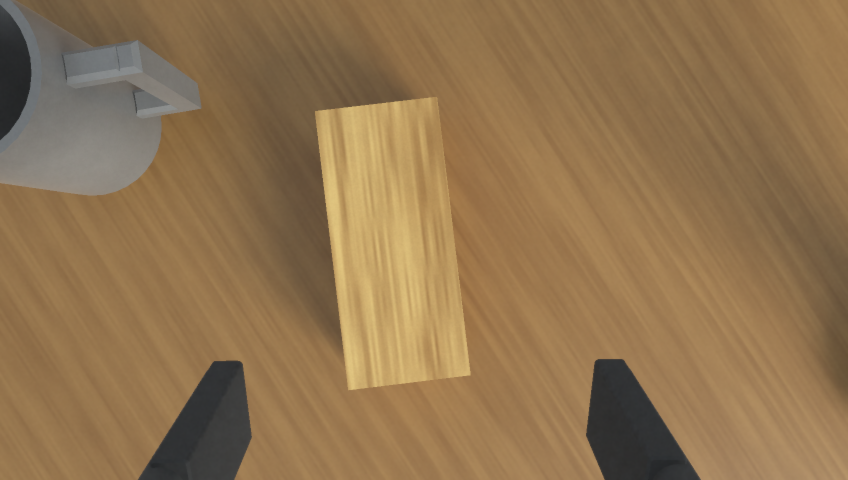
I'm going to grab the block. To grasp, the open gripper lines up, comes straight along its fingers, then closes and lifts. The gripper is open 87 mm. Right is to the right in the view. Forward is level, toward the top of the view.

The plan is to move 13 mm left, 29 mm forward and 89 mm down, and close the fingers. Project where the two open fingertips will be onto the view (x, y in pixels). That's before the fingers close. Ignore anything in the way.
[281, 269] and [492, 268]

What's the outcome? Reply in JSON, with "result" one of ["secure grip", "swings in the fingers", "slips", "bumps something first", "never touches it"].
{"result": "never touches it"}
